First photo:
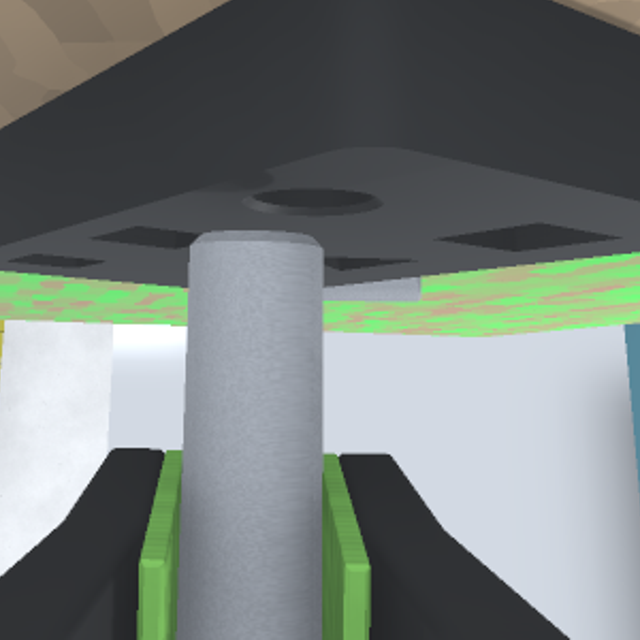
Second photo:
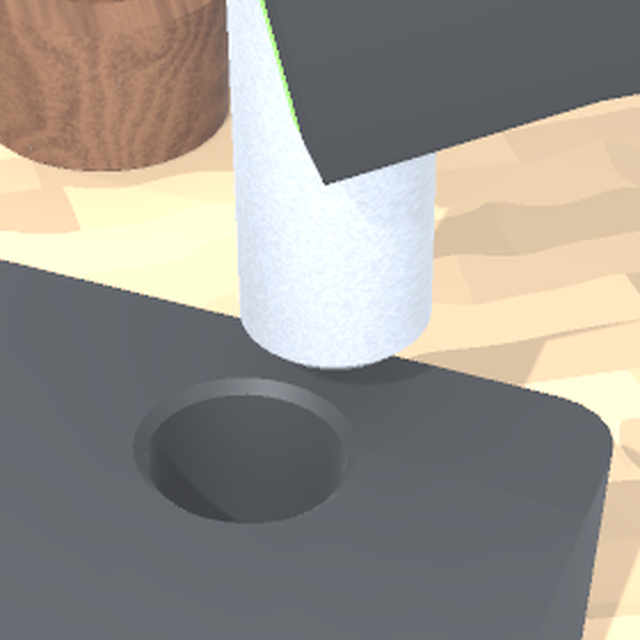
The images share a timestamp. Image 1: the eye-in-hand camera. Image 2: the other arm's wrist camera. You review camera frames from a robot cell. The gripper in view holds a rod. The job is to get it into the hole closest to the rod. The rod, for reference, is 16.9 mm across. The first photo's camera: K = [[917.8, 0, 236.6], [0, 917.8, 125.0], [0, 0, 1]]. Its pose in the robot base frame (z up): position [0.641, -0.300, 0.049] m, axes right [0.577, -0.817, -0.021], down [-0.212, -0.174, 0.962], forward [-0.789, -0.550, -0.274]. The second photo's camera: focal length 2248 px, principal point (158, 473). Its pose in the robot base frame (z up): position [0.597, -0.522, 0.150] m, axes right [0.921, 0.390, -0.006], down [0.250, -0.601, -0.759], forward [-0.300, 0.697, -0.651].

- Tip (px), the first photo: (256, 236)
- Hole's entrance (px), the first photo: (313, 203)
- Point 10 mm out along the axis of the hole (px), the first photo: (313, 275)
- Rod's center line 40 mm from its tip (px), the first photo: (250, 578)
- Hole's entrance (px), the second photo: (246, 447)
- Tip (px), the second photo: (335, 320)
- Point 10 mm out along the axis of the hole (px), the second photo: (248, 356)
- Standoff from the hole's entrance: 6.4 mm
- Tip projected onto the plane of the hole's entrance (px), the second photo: (332, 377)
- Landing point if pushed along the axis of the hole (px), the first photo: (257, 187)

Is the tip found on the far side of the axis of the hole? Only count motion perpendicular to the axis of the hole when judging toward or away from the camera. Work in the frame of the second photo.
Yes

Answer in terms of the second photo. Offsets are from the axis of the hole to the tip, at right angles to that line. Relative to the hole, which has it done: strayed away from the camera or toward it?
away

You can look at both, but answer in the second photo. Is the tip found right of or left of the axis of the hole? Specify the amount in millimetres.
Right, 7.4 mm

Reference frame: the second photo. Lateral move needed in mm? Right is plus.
-7.4 mm

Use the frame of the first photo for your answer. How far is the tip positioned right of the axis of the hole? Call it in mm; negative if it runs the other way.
-7.4
